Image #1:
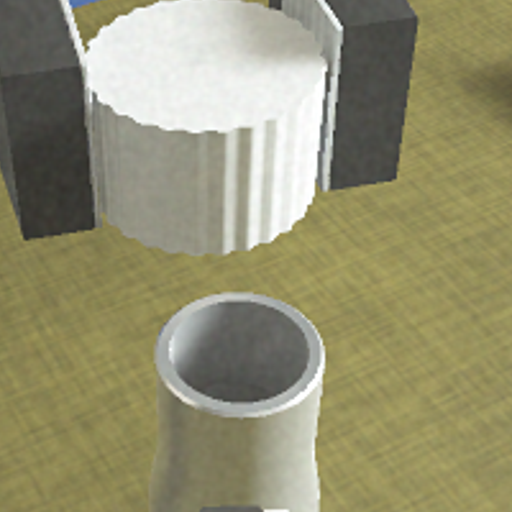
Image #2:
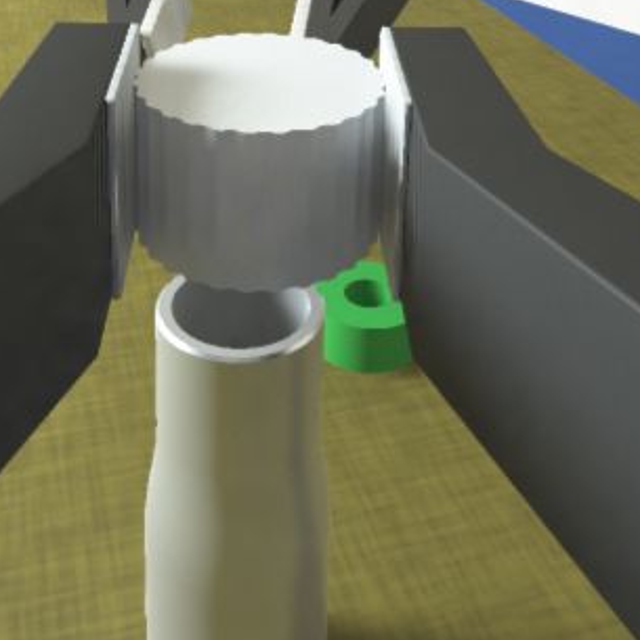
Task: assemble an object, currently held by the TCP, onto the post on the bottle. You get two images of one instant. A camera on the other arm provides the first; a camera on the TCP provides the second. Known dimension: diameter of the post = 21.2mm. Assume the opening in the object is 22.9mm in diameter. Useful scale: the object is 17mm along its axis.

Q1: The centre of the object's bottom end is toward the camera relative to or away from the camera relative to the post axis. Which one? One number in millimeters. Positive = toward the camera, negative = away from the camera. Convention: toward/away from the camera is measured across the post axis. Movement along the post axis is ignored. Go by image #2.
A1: +11.3
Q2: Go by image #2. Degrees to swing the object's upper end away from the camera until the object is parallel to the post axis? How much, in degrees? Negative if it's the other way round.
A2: 0
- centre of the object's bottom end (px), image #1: (202, 180)
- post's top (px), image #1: (239, 349)
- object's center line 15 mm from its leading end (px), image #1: (203, 74)
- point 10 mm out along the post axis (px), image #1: (241, 292)
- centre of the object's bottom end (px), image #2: (257, 220)
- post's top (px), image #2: (240, 303)
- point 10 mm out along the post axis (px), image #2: (241, 232)
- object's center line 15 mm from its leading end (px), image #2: (259, 93)
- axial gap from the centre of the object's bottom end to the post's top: 18.4 mm
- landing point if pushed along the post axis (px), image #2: (255, 364)
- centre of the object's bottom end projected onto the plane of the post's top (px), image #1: (202, 290)
